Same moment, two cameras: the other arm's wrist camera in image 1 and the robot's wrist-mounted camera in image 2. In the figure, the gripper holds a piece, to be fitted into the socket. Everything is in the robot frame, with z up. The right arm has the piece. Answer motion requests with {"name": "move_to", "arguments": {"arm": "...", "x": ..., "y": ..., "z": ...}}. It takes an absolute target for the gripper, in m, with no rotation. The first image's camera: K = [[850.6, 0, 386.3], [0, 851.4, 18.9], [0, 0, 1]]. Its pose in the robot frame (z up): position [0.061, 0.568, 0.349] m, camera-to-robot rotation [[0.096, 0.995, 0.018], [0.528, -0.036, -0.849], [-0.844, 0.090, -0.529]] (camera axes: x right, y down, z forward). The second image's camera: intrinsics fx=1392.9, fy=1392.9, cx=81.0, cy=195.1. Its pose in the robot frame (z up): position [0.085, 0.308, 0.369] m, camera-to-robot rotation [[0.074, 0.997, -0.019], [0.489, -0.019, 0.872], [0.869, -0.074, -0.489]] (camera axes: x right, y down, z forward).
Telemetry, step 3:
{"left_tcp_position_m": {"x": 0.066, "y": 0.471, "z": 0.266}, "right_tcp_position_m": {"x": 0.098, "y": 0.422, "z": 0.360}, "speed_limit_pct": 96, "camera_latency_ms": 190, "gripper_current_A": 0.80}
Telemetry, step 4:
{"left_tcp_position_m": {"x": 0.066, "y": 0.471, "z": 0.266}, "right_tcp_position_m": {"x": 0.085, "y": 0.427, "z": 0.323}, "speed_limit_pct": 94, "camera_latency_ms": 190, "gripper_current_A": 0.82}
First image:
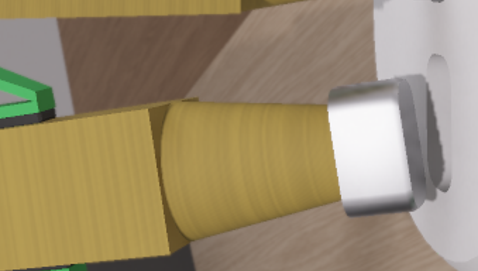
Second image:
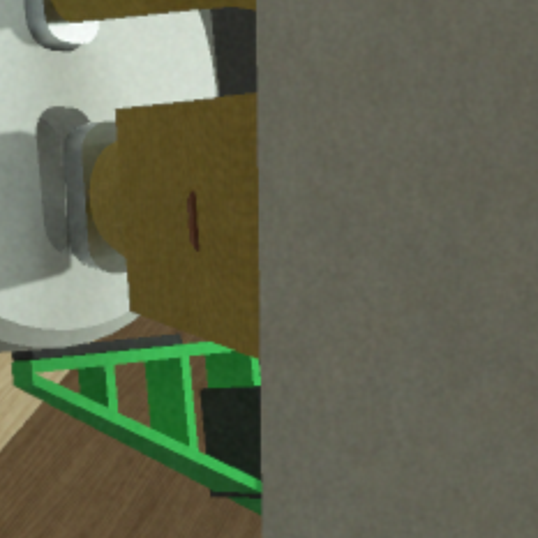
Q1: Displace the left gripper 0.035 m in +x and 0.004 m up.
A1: {"name": "move_to", "arguments": {"arm": "left", "x": 0.101, "y": 0.471, "z": 0.270}}
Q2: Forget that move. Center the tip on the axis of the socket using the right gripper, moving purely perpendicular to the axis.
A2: {"name": "move_to", "arguments": {"arm": "right", "x": 0.083, "y": 0.426, "z": 0.323}}
